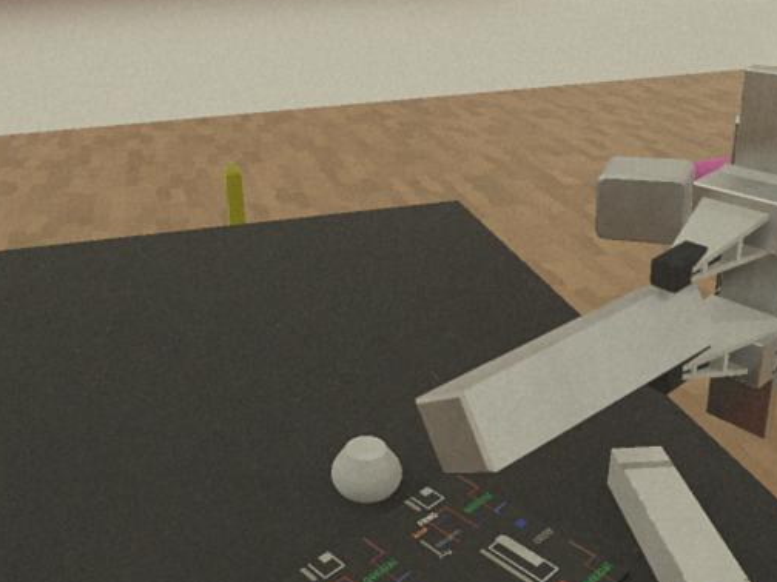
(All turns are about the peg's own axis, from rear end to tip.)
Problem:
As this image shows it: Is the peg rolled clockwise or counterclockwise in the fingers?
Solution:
Counterclockwise
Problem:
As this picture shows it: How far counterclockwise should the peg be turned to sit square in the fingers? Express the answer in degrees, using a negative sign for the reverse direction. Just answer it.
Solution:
-32
